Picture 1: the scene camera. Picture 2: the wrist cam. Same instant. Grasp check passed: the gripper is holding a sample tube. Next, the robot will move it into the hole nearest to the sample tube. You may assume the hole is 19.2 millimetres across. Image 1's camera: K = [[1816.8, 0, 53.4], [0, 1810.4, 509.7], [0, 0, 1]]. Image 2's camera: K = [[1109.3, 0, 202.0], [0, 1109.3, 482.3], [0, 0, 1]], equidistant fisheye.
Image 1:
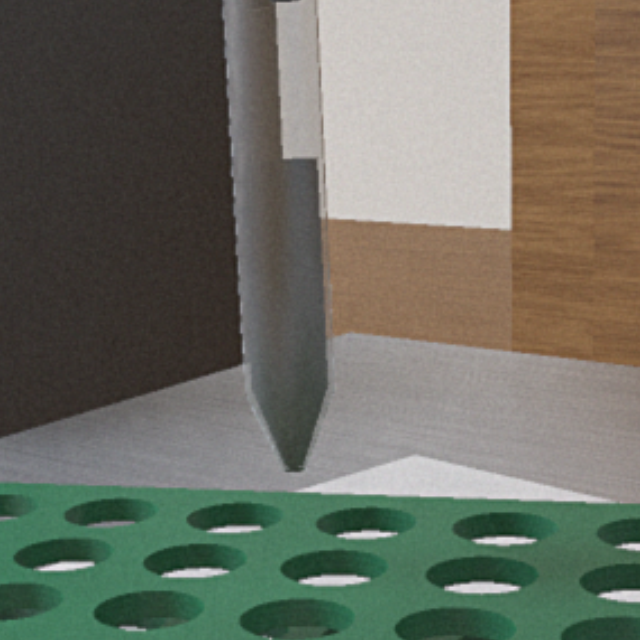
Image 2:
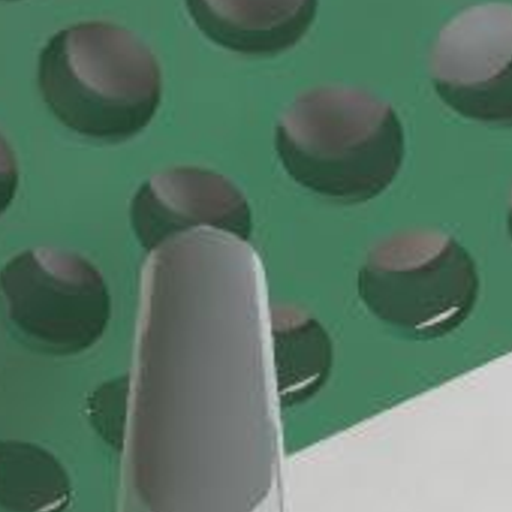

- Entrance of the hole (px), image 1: [333, 567]
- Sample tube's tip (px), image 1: [294, 470]
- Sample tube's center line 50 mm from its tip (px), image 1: [279, 182]
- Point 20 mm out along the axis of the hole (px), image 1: [329, 459]
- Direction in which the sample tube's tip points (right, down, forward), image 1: [0.08, 0.97, 0.22]
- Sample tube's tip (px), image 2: [203, 238]
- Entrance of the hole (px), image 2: [189, 225]
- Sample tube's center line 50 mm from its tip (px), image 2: [203, 451]
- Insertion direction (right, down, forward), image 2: [0.06, -0.56, 0.83]
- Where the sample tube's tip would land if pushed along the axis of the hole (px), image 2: [210, 192]
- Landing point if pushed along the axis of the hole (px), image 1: [298, 571]
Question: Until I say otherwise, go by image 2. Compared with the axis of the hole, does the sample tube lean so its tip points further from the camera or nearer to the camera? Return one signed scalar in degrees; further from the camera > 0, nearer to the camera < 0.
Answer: -2
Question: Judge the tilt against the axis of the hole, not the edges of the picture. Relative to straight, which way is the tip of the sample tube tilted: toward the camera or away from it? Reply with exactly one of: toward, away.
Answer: toward
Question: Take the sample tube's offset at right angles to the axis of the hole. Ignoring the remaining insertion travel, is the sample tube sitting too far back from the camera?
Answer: No.
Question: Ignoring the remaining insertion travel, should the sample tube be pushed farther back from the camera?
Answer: Yes.
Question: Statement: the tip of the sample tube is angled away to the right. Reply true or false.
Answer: false
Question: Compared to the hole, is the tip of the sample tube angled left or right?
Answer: Left.
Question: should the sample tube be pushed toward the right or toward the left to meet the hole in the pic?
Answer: toward the left
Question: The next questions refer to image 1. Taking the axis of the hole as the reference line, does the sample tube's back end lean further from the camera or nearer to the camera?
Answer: Further
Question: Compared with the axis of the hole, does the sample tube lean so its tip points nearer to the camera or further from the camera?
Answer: Nearer
